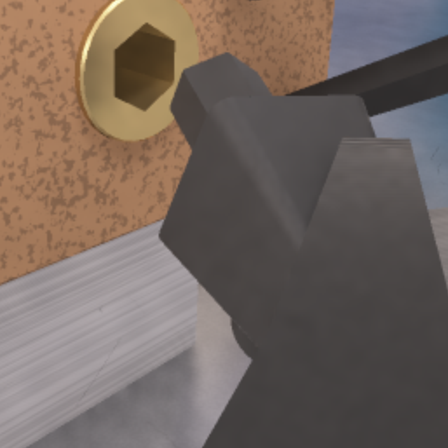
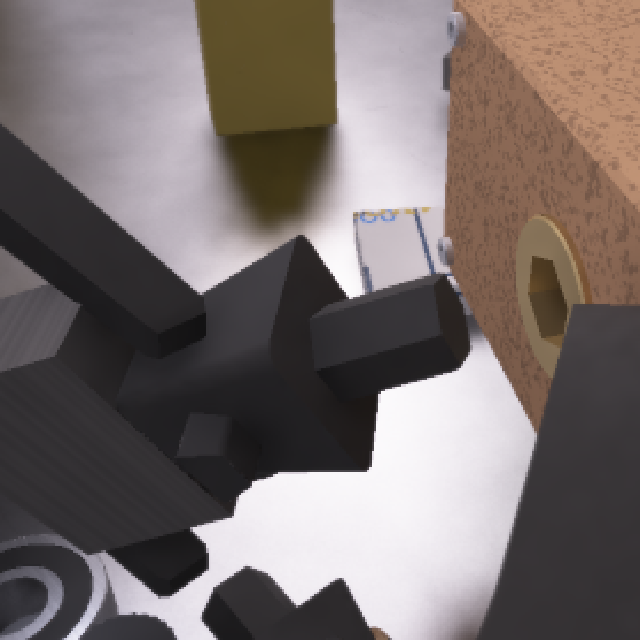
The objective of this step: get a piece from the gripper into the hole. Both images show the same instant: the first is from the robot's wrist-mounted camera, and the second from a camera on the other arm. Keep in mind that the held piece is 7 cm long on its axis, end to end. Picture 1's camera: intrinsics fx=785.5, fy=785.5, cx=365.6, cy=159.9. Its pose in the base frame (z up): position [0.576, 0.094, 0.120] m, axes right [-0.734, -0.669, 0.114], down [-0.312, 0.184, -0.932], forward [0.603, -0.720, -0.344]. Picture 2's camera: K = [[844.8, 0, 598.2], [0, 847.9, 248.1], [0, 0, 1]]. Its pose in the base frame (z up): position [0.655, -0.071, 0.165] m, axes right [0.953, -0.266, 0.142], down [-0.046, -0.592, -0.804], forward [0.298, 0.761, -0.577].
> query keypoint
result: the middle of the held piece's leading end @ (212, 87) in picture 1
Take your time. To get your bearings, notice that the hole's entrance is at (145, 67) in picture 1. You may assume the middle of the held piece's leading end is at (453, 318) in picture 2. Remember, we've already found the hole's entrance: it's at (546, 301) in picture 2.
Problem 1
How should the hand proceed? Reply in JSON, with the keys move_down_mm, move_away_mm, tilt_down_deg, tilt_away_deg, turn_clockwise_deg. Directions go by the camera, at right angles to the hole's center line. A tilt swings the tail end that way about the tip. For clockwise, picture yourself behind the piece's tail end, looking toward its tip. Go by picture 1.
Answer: {"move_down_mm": 0.1, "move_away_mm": 0.0, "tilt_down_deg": -31, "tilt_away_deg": 11, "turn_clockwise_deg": 0}
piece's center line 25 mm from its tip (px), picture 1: (282, 205)
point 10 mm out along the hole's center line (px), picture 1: (190, 81)
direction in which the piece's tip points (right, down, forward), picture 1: [-0.49, -0.70, 0.52]
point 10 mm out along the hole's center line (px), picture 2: (483, 313)
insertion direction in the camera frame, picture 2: [0.89, -0.15, 0.43]
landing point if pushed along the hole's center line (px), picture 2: (547, 300)
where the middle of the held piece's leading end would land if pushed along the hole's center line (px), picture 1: (145, 67)
